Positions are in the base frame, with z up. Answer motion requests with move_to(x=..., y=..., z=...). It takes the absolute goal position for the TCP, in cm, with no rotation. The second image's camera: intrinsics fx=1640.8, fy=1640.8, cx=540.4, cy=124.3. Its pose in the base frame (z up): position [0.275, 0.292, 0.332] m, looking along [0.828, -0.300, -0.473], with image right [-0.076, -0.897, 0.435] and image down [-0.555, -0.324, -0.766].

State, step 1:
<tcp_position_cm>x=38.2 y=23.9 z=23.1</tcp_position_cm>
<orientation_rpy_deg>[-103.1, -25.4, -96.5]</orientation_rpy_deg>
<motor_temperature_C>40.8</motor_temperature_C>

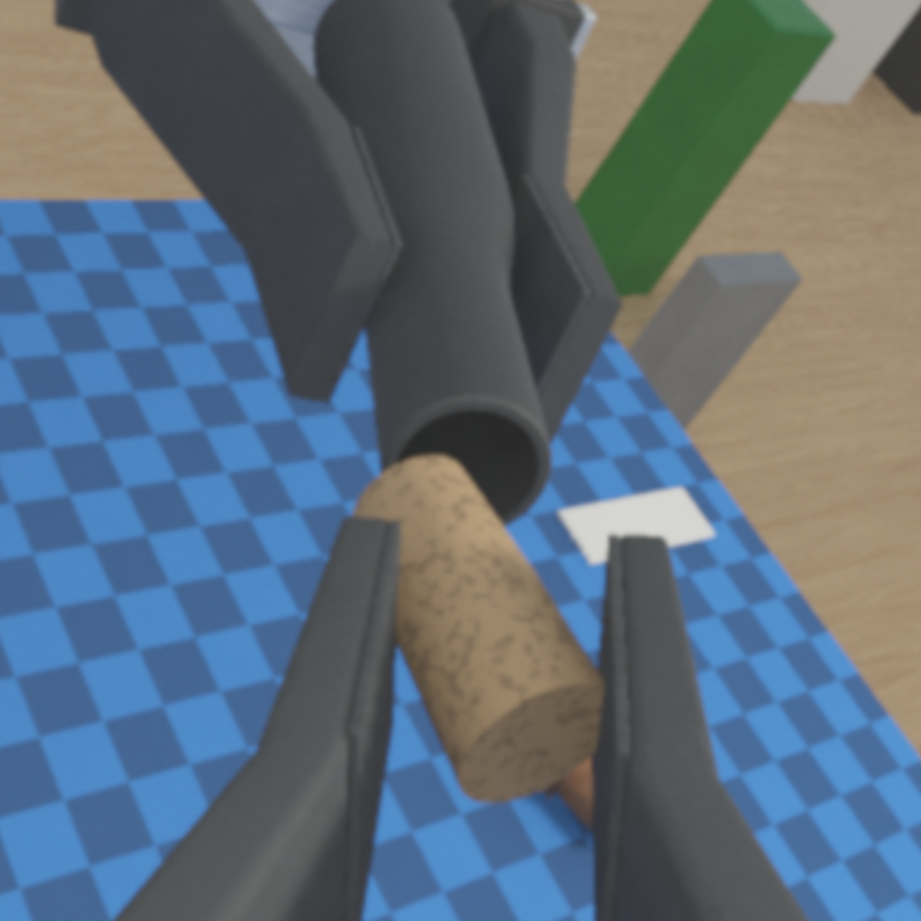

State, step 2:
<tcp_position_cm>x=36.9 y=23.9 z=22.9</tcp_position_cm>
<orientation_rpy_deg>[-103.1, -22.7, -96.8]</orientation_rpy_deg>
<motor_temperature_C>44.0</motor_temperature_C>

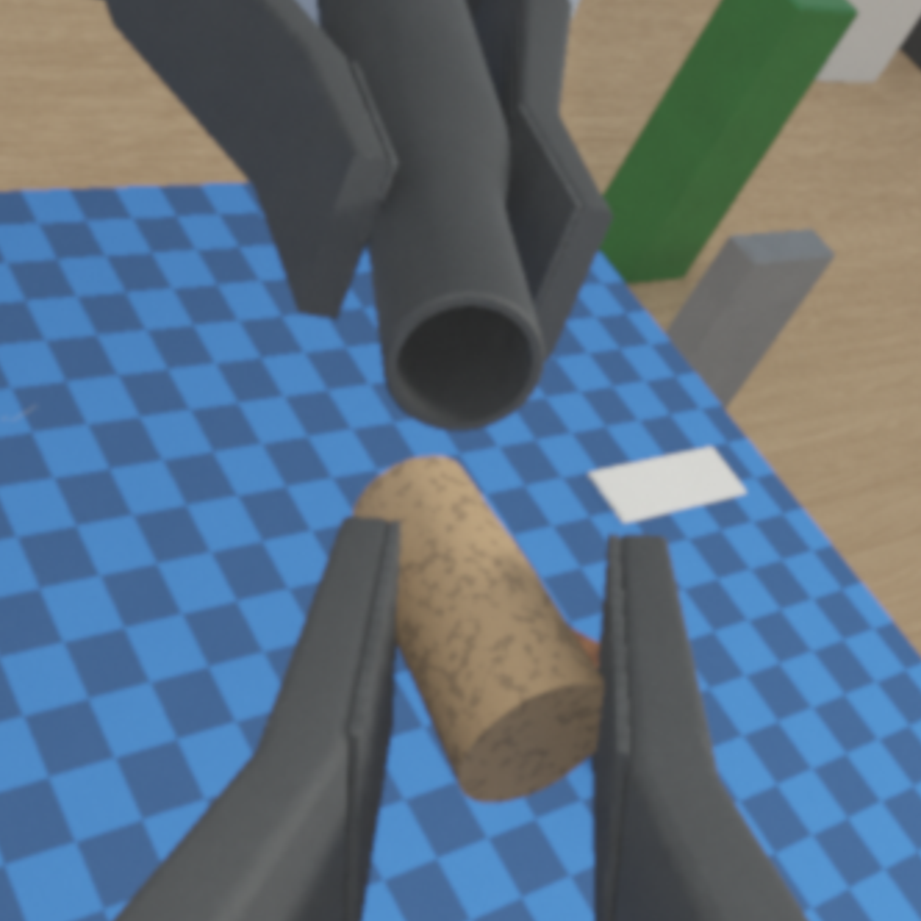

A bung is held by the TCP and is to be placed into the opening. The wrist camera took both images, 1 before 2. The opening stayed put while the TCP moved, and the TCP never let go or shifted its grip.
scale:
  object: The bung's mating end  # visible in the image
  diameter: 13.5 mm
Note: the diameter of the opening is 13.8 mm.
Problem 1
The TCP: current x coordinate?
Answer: 36.9
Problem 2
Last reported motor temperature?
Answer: 44.0 C
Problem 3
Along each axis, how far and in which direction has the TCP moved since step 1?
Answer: x=-1.3 y=0.0 z=-0.2
